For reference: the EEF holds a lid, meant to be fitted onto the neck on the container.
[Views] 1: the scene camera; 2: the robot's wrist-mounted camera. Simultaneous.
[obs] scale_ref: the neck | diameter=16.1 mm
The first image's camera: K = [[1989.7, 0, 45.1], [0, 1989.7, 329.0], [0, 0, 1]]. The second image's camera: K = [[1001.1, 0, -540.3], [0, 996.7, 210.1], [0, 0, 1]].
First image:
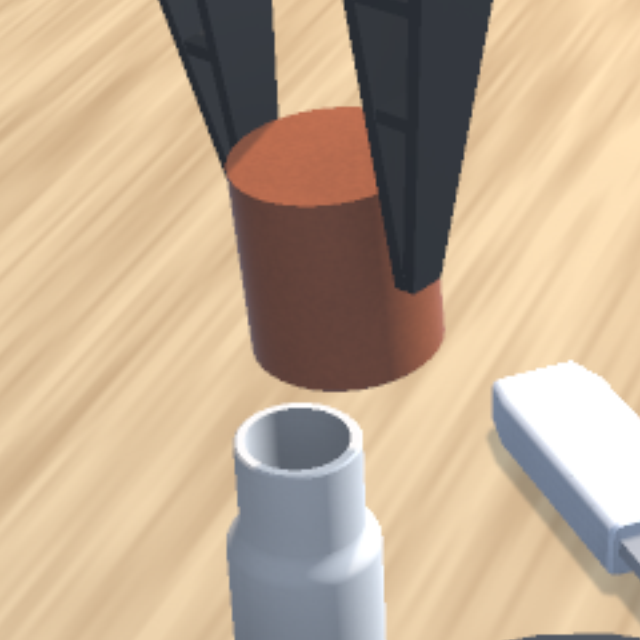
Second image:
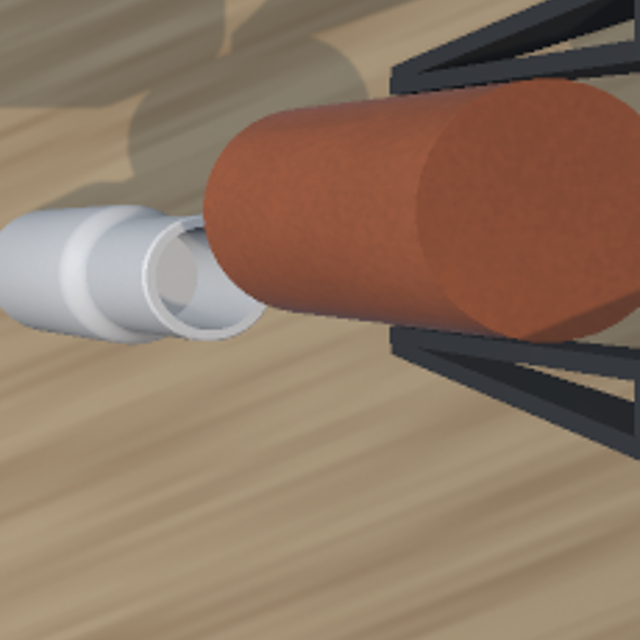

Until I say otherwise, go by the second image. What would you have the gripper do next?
Swing the lid's back end 2.9° nearer to the camera, pivoting on its leading end. Move the lid 0.008 m toward the bottom of the picture and 0.002 m further from the camera. Then guide it straight on.
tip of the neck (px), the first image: (297, 438)
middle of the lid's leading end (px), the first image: (347, 337)
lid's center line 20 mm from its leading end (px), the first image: (330, 190)
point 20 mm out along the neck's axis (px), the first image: (289, 302)
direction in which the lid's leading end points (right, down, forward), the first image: [0.18, 0.83, 0.53]
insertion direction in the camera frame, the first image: [0.12, 0.84, 0.53]
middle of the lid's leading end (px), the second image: (304, 210)
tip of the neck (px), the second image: (209, 278)
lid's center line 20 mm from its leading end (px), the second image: (492, 210)
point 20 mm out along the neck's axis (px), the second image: (339, 284)
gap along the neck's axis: 0.018 m
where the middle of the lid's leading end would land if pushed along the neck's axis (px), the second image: (193, 215)
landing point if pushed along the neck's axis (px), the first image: (353, 458)
